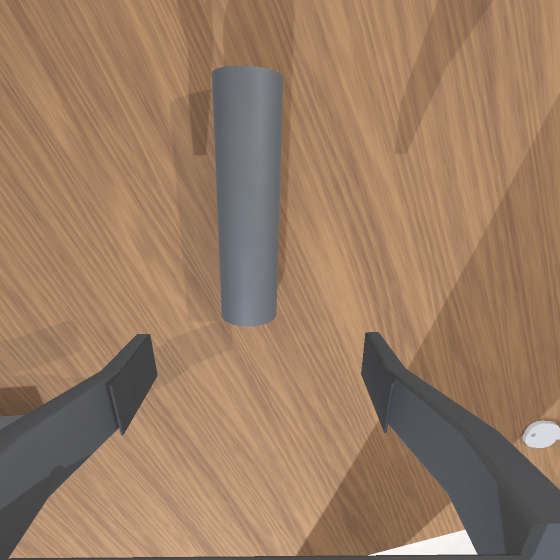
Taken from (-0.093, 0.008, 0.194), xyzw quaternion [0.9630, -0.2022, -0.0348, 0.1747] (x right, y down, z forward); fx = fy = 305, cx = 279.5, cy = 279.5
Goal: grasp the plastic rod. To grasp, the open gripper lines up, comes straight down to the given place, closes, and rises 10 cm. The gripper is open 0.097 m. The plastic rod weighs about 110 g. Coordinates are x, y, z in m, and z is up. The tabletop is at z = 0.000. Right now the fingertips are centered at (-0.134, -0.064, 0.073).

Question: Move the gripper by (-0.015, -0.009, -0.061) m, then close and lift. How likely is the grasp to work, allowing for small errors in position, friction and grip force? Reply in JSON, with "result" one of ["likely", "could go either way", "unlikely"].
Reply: {"result": "could go either way"}
